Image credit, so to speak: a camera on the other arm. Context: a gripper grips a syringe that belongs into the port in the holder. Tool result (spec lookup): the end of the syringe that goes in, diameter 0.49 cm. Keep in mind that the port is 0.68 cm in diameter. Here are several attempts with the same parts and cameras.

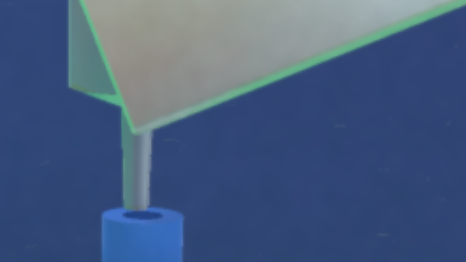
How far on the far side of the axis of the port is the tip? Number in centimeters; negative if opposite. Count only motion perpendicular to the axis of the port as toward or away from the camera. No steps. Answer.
0.0
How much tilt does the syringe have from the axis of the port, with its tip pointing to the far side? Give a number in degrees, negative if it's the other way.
1
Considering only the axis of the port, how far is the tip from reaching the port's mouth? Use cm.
0.1 cm

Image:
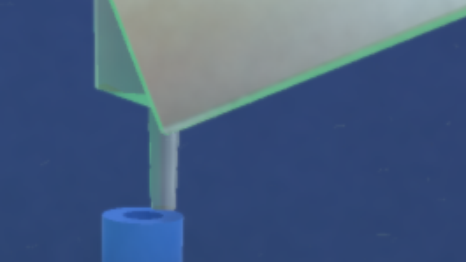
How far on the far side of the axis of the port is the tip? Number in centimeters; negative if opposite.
0.0
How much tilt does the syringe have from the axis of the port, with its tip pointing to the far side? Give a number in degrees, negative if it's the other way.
0
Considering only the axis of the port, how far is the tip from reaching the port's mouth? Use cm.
0.1 cm

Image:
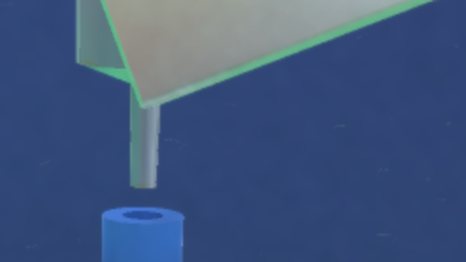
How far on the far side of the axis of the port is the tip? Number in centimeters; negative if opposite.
0.0
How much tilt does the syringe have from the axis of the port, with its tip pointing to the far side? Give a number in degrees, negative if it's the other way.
0
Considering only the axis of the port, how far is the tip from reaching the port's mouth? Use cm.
0.5 cm

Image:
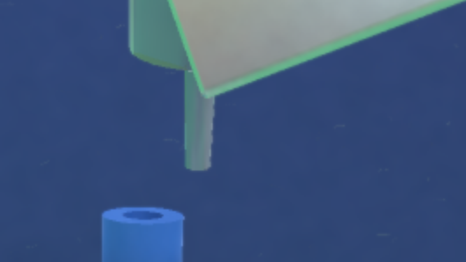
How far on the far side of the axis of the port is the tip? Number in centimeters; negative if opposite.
0.0
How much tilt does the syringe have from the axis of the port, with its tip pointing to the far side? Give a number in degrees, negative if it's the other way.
14
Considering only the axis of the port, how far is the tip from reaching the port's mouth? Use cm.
0.8 cm

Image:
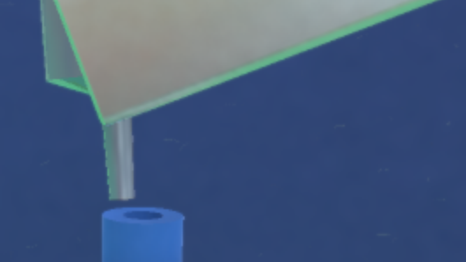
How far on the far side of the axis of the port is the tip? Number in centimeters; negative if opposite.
0.0
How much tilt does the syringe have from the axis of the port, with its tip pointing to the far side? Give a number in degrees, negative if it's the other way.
-8
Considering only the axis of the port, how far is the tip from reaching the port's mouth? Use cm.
0.3 cm

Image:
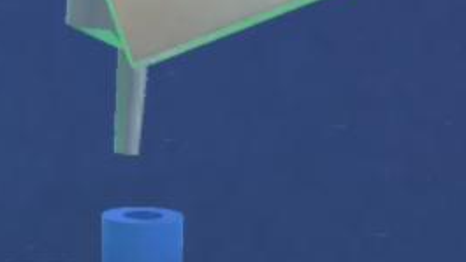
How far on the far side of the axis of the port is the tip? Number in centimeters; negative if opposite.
0.2
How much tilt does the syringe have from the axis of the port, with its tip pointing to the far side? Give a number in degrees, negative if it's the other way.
0
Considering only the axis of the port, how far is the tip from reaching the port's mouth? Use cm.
1.0 cm

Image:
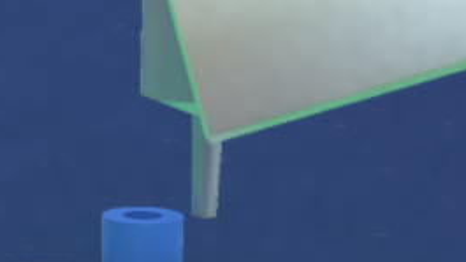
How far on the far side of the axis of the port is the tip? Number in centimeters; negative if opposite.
0.1
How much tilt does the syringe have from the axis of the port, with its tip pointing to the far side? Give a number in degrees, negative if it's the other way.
1
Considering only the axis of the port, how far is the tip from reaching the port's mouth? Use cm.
0.0 cm

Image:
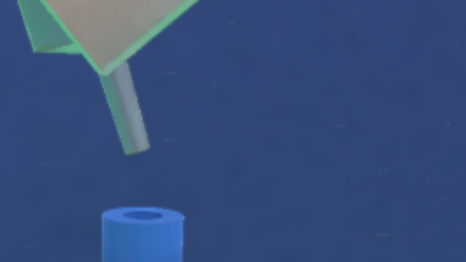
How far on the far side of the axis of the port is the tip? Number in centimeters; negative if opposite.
-0.2
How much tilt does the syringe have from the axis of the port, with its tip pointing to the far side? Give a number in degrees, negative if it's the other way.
2
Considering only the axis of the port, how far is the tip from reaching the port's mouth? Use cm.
1.1 cm
